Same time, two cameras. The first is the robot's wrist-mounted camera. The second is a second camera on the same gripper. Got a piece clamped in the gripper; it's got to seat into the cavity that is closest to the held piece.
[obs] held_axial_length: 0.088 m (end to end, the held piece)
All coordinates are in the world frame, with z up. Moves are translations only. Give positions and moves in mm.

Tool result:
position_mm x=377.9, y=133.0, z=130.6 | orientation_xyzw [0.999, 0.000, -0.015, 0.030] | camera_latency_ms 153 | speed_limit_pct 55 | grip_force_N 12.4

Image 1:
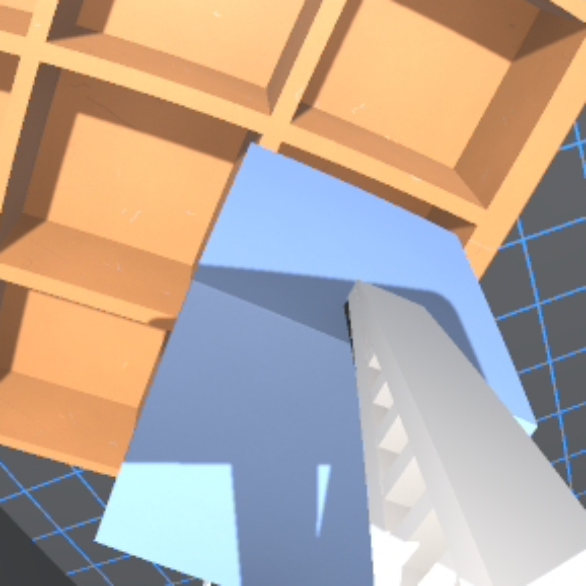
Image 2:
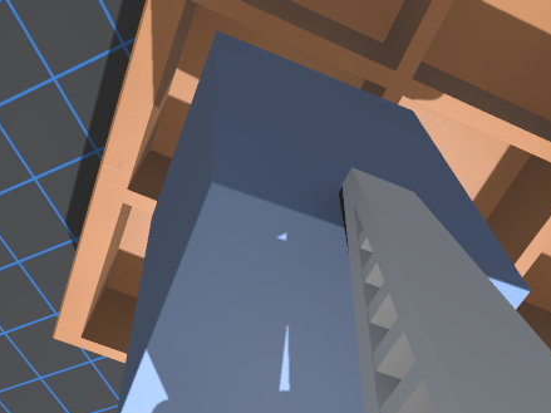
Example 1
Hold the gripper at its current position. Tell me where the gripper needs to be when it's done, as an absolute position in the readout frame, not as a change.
x=377.9, y=133.0, z=130.6
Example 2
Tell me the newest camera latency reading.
153 ms
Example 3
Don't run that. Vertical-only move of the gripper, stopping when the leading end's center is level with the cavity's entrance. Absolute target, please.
x=377.9, y=133.0, z=120.0
